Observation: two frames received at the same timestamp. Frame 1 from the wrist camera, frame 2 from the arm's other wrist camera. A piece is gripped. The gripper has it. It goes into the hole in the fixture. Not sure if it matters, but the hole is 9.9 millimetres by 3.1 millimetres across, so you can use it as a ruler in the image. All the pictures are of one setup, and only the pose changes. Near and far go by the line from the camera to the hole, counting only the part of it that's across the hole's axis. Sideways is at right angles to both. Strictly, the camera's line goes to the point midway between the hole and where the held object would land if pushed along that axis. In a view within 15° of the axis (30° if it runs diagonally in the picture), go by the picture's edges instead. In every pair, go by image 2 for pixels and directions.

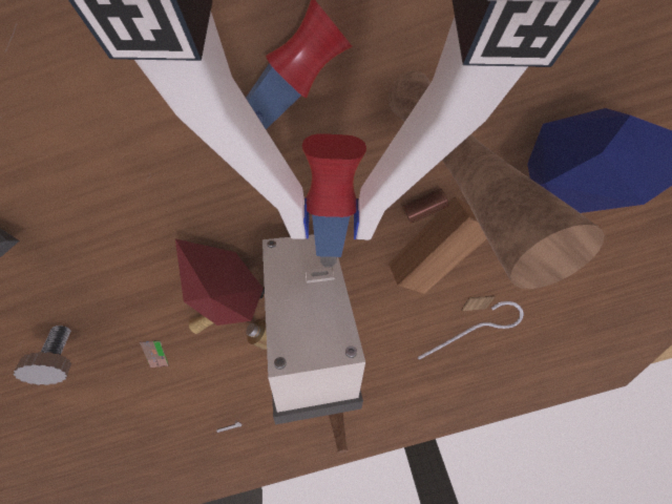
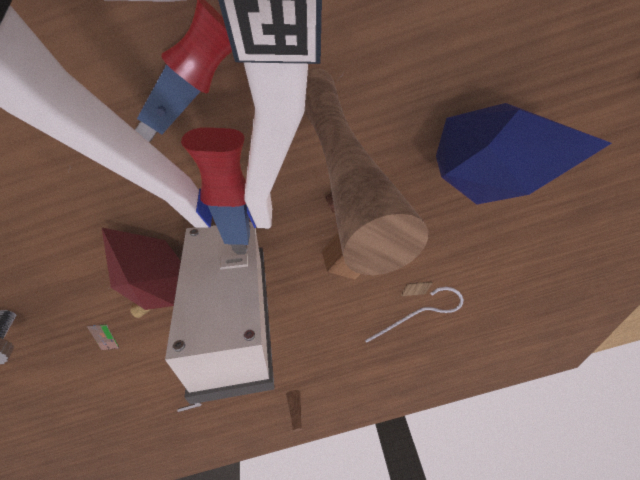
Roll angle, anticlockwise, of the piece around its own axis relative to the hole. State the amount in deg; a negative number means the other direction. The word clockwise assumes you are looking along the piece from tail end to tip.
-10.3

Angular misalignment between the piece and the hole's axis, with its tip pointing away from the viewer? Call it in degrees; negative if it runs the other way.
5.7

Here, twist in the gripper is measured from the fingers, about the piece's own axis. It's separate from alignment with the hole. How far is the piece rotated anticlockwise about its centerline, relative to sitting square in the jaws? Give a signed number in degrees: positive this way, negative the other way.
-0.2

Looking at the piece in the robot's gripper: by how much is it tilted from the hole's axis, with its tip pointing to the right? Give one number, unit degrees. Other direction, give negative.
0.9
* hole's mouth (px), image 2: [233, 260]
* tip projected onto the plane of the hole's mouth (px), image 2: [242, 259]
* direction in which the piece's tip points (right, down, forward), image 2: [-0.05, 0.63, 0.78]
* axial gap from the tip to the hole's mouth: 5.0 mm

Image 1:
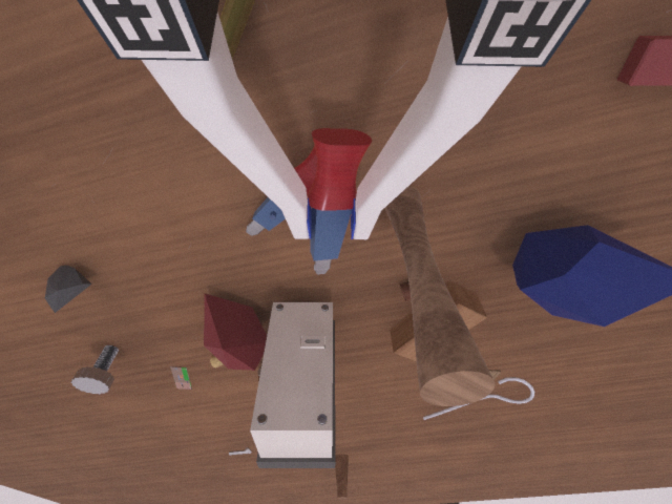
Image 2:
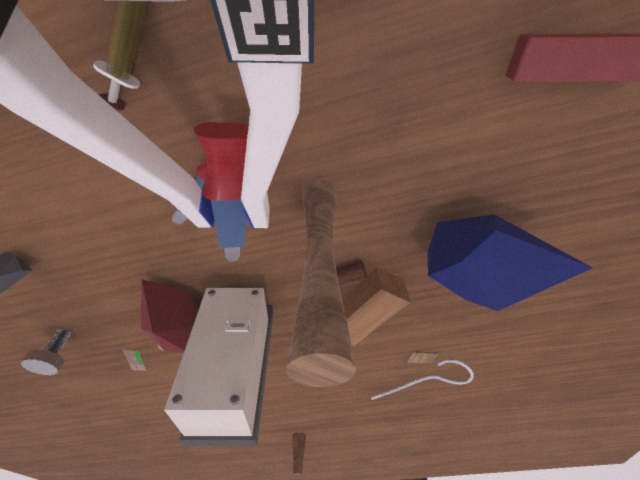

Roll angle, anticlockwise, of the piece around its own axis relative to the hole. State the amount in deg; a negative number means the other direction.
16.5

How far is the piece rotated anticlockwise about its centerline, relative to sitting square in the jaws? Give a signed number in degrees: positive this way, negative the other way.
16.5

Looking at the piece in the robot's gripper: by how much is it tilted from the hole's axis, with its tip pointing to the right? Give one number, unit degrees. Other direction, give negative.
-6.5
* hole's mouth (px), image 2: [237, 324]
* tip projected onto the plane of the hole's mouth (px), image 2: [247, 322]
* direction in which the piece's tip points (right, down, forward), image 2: [-0.14, 0.75, 0.65]
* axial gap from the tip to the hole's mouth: 59.9 mm

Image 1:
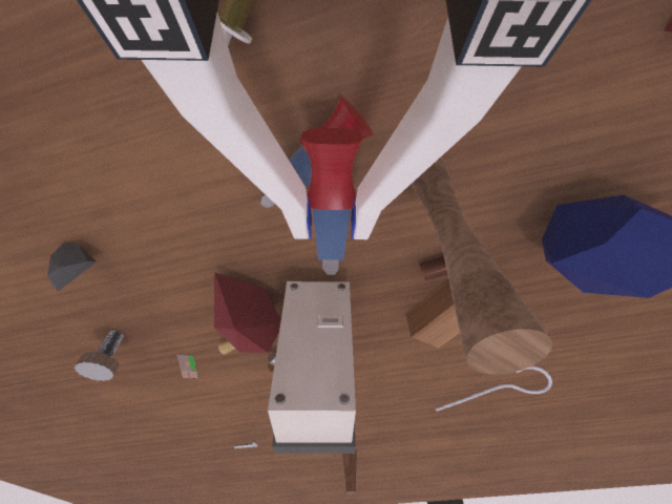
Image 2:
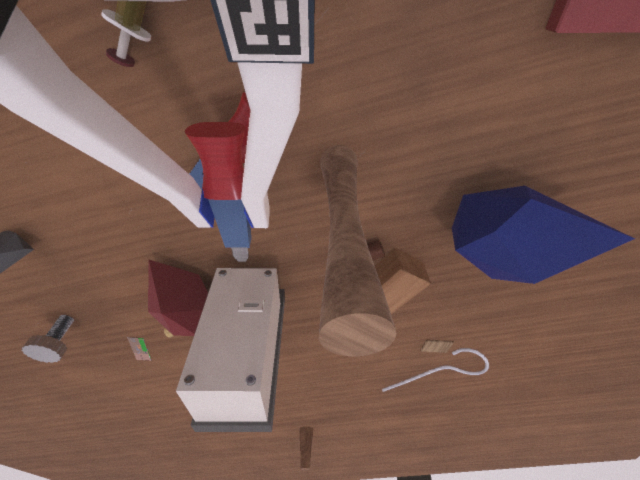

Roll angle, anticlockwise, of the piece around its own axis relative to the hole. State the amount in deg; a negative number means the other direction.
0.0

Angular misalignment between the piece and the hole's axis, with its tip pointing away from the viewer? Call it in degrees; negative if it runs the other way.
0.0

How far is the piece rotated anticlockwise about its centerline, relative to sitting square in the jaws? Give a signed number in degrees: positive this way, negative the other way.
0.0

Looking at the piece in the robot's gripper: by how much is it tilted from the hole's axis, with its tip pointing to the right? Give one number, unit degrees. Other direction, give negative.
0.0
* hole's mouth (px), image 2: [251, 304]
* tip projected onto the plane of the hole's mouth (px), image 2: [251, 304]
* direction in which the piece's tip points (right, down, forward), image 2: [-0.02, 0.75, 0.66]
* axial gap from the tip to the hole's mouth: 40.0 mm
